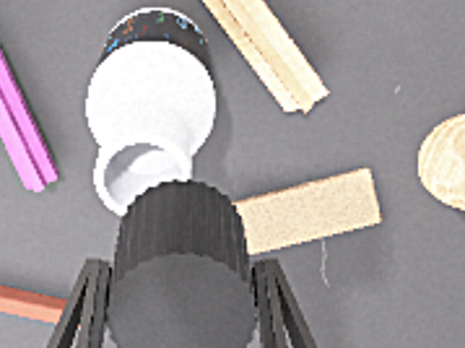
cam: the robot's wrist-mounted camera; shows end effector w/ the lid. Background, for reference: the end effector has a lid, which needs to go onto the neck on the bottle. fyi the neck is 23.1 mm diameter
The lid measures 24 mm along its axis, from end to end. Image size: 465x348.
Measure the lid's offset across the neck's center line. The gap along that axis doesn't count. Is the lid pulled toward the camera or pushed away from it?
pushed
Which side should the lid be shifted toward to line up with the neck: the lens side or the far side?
the lens side
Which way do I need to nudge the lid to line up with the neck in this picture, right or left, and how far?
Left, 10 mm
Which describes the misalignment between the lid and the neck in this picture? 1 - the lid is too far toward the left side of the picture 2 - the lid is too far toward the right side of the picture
2
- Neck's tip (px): (142, 178)
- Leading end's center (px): (181, 235)
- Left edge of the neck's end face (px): (96, 176)
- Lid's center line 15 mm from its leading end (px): (181, 283)
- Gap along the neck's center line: 12 mm
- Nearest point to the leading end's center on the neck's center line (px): (139, 207)
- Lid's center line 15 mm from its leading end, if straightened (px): (181, 283)
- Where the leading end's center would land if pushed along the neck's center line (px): (181, 205)
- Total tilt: 0 deg
